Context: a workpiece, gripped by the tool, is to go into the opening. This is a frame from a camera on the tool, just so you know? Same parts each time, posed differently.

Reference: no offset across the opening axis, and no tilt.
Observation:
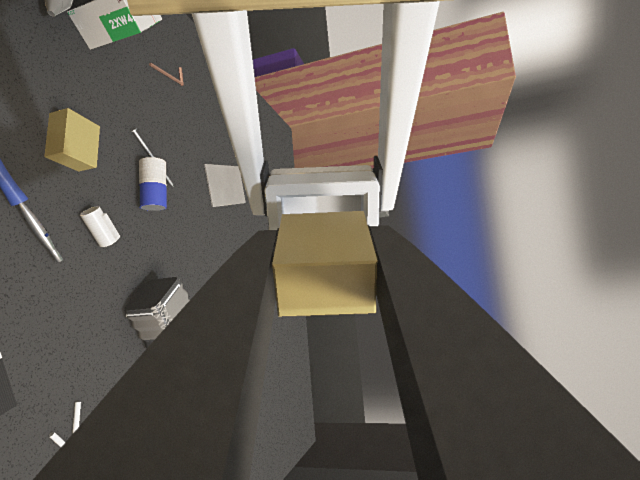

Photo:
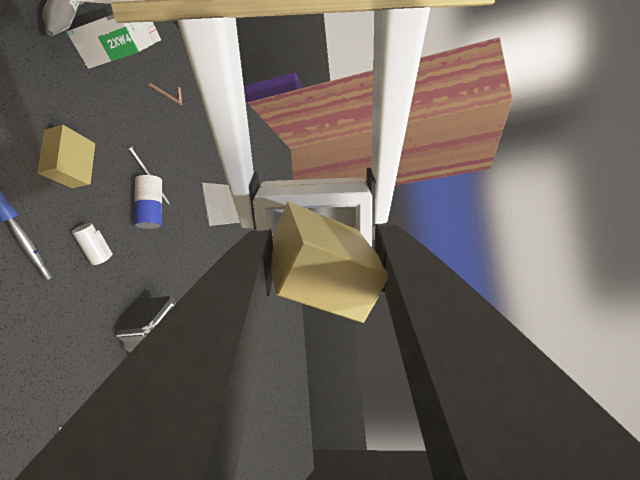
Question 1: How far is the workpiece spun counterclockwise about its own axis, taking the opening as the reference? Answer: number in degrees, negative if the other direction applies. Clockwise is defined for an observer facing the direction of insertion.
-28

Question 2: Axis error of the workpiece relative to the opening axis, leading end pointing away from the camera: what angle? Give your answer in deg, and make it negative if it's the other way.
+1

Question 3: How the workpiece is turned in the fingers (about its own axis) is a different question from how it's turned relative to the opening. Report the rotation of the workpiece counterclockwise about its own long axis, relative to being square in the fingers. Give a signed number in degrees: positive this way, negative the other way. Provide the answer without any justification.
-28

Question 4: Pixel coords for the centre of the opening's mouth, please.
[314, 235]

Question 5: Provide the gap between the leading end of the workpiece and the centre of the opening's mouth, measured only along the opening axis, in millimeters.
3.6
